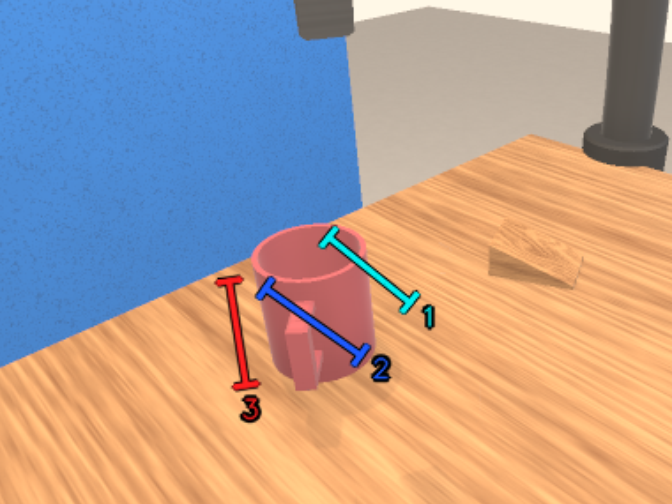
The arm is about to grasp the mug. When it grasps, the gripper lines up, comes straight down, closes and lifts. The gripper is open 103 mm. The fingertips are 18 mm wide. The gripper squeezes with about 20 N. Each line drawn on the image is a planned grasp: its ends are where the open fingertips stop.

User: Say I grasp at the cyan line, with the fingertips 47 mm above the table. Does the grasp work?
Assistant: No.
